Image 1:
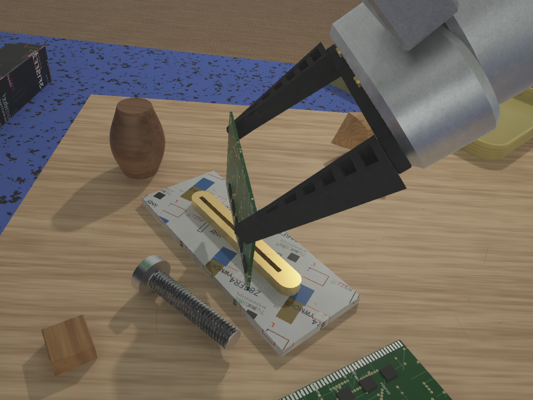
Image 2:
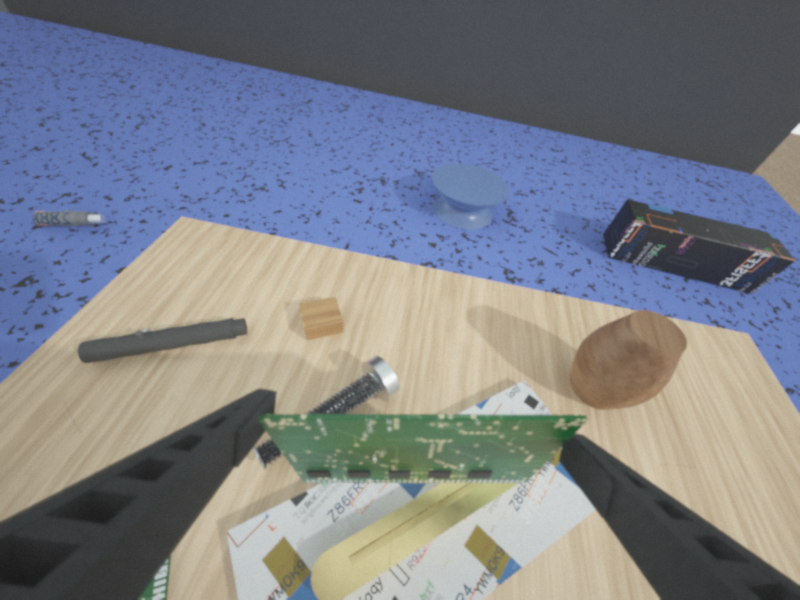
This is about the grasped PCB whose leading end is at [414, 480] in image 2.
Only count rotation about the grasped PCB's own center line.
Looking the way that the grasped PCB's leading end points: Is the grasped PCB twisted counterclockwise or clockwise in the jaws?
counterclockwise

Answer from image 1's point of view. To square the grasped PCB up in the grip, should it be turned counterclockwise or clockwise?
clockwise
